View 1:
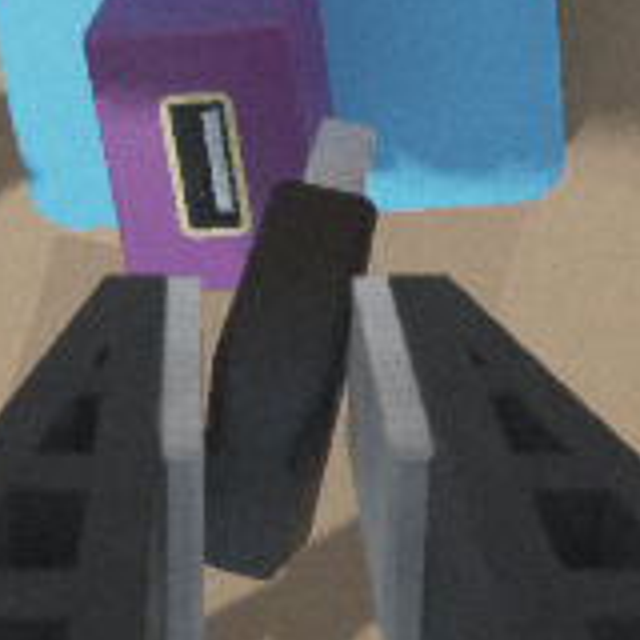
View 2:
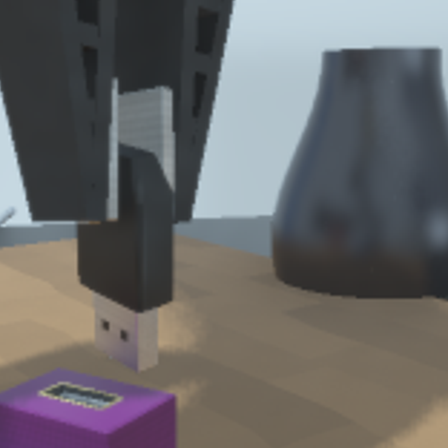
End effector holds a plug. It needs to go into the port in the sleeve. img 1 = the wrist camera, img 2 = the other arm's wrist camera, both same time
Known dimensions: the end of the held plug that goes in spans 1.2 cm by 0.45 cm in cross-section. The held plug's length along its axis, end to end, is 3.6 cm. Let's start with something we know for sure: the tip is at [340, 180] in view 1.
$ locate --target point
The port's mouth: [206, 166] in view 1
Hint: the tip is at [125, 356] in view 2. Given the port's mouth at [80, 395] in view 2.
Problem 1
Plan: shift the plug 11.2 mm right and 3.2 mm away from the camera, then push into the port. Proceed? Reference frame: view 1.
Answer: Not yet. That move goes the wrong way. Swing the plug's tail end 5 degrees right and 9 degrees towards the camera, pivoting on its tip. Turn it 15 degrees counterclockwise, as seen from its tail end. Move the plug 11.2 mm left and 3.2 mm away from the camera. Then slide it straight in.
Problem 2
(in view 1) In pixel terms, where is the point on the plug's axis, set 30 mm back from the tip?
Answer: [263, 446]
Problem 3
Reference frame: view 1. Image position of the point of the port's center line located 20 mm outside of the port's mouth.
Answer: [167, 294]
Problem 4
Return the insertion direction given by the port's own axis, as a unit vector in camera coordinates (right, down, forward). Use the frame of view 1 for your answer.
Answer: [0.15, -0.40, 0.91]
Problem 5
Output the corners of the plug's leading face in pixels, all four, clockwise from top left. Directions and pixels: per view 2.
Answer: [94, 348], [114, 340], [158, 365], [137, 373]
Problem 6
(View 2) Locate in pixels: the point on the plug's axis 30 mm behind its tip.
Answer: [123, 187]
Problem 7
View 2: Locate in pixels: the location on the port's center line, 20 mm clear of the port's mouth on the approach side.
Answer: [75, 274]
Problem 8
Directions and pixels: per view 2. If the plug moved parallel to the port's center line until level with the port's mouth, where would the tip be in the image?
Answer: [126, 374]
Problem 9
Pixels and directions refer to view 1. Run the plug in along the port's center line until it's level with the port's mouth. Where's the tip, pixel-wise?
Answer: [342, 161]
